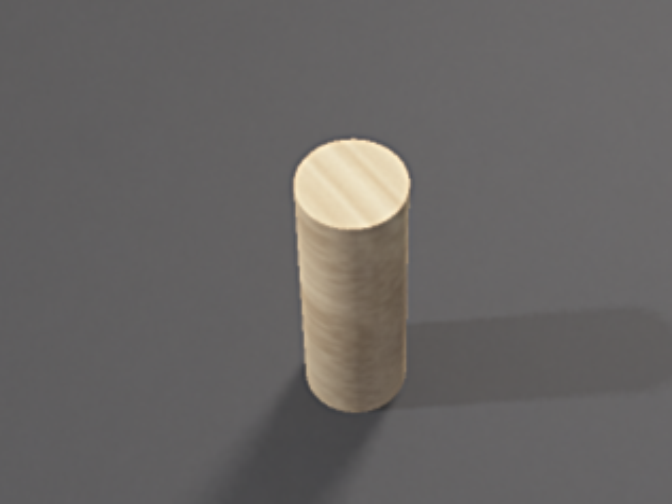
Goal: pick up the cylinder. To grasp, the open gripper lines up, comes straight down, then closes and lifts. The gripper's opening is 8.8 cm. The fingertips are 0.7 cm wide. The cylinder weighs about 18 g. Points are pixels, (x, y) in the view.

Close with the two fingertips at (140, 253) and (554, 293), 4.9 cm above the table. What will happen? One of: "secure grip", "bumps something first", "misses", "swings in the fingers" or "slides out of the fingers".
secure grip
